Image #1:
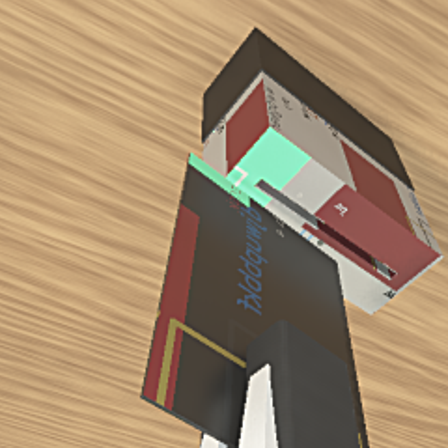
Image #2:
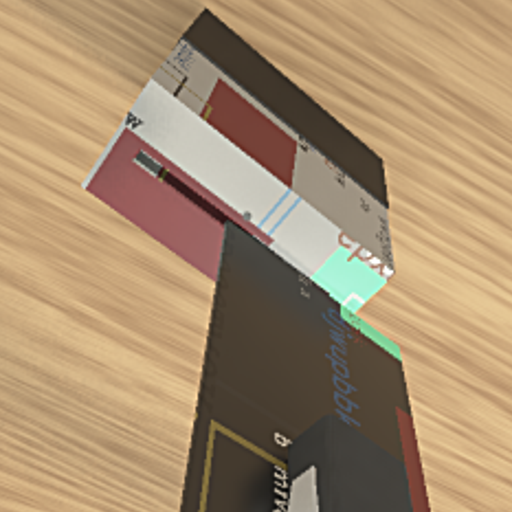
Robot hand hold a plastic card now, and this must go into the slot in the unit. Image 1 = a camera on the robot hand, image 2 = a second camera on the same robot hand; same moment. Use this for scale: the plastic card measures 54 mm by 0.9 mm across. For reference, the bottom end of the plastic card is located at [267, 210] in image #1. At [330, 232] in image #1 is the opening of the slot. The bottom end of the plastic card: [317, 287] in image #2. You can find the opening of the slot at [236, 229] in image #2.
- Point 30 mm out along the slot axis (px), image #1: [346, 298]
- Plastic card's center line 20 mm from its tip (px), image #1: [268, 251]
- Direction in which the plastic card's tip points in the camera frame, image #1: [0.04, -0.62, 0.78]
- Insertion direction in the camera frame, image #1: [-0.01, -0.66, 0.75]
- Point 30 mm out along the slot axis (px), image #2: [219, 292]
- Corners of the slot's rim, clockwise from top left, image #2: [139, 150], [328, 293], [322, 300], [134, 159]
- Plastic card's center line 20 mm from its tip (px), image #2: [319, 336]
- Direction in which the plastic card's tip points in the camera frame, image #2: [0.03, -0.63, 0.77]
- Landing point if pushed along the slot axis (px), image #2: [317, 276]
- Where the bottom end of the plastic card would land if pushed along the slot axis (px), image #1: [265, 200]

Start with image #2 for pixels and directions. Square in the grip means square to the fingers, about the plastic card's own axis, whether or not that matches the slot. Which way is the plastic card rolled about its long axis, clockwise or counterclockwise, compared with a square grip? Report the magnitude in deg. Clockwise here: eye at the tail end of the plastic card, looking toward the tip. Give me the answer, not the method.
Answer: Counterclockwise, 2 deg

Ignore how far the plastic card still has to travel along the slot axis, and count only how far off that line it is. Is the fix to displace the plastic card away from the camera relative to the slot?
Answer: No

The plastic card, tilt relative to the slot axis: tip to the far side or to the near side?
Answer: Near side

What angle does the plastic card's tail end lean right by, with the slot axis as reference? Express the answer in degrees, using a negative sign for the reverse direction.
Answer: 3

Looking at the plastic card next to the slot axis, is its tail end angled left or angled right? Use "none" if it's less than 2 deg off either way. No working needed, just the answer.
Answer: Right
